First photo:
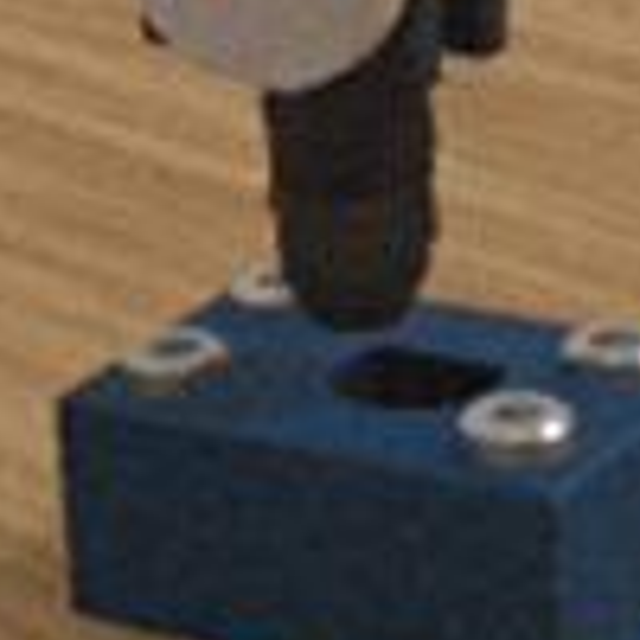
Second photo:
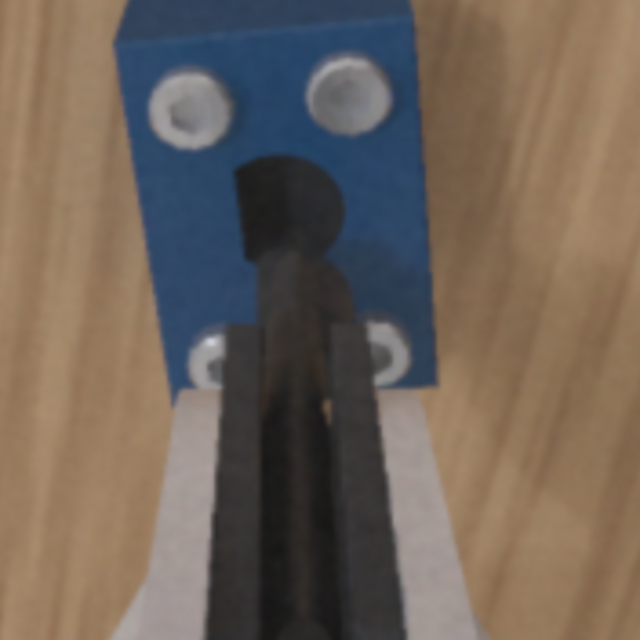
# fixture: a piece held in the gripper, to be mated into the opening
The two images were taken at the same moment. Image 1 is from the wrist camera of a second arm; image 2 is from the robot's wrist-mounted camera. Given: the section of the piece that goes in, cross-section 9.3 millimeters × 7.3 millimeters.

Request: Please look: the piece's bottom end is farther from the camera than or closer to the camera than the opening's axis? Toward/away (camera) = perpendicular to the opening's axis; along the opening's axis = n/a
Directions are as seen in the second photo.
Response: Farther

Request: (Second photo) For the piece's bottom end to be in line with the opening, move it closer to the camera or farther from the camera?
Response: Closer

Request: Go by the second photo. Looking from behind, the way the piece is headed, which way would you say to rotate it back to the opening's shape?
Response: Counterclockwise.

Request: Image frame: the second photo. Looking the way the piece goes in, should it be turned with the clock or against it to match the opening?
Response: Against it

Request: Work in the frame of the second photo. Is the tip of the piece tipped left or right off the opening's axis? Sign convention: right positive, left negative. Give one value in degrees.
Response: 0
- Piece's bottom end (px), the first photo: [357, 315]
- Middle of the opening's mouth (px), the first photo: [417, 375]
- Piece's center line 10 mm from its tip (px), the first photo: [349, 160]
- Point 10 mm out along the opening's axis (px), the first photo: [410, 220]
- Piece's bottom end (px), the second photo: [291, 277]
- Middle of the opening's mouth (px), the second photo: [279, 212]
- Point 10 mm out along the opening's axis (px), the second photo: [280, 289]
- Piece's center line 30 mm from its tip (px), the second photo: [300, 623]
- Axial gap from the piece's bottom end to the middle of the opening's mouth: 4 mm
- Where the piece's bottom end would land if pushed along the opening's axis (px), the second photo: [290, 251]
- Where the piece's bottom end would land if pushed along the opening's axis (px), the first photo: [360, 368]

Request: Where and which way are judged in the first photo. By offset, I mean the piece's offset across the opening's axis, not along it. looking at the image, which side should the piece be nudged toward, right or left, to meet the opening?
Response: right

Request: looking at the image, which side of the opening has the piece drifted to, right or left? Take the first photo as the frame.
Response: left
